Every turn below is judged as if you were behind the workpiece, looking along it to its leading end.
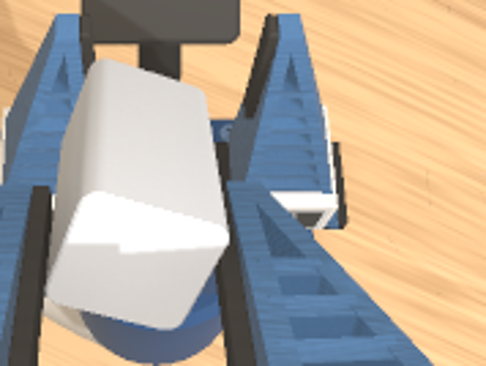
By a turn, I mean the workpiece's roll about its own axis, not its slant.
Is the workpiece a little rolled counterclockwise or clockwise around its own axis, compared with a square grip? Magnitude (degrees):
20 deg clockwise

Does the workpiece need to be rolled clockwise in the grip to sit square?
No

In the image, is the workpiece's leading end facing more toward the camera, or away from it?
Away
